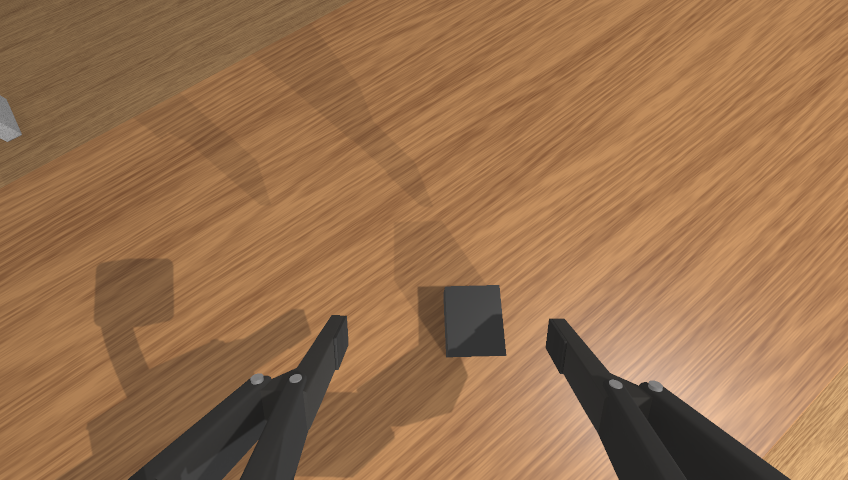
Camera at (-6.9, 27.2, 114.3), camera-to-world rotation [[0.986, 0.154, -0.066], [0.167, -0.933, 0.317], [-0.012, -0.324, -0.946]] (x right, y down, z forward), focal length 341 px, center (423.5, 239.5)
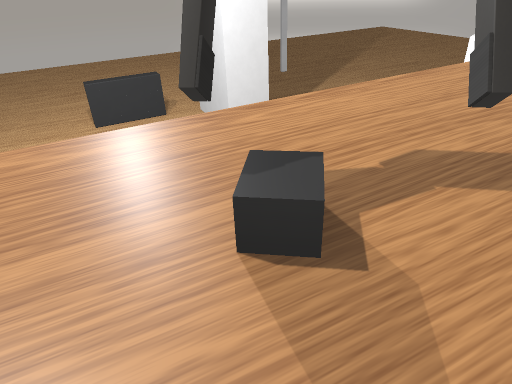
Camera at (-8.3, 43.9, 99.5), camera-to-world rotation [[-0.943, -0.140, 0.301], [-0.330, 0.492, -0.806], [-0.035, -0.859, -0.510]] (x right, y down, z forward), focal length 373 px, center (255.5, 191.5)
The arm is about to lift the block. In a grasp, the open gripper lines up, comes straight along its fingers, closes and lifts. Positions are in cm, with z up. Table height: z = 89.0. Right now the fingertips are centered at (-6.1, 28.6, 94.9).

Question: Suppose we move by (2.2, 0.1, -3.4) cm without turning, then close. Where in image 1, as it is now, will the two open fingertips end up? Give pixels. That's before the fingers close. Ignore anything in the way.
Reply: (394, 338) and (565, 340)

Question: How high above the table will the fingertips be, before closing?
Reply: 2.5 cm

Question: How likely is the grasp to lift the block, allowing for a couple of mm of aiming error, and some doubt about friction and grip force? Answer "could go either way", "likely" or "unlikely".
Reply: likely

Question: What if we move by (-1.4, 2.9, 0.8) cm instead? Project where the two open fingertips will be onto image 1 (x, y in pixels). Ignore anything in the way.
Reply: (332, 272) and (528, 275)

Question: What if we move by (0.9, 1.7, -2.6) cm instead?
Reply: (377, 307) and (549, 310)

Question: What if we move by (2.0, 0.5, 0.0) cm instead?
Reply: (386, 326) and (585, 329)
